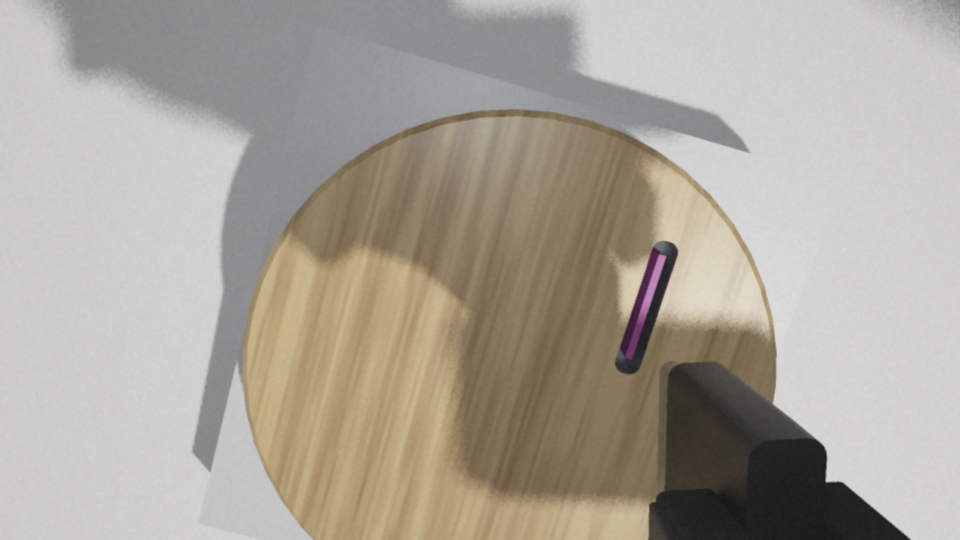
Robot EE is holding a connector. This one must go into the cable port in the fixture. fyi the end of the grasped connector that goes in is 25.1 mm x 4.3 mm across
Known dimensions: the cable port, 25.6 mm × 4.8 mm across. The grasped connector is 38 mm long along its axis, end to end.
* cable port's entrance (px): (646, 308)
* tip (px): (671, 438)
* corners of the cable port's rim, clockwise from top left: (655, 238), (681, 245), (637, 376), (612, 370)
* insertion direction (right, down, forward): [0.00, -0.19, 0.98]
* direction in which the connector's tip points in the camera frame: [-0.08, -0.18, 0.98]
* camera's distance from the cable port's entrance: 14.8 cm
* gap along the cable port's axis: 24.6 mm
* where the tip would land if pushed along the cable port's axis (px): (640, 385)
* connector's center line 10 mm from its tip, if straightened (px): (687, 466)
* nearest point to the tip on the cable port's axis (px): (678, 347)
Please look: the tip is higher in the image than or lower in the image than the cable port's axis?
lower
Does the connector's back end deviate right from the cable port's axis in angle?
yes
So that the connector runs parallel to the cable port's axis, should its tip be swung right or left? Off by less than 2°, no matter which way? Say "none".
right
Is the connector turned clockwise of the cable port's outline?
No.
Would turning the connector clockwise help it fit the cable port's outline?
Yes.
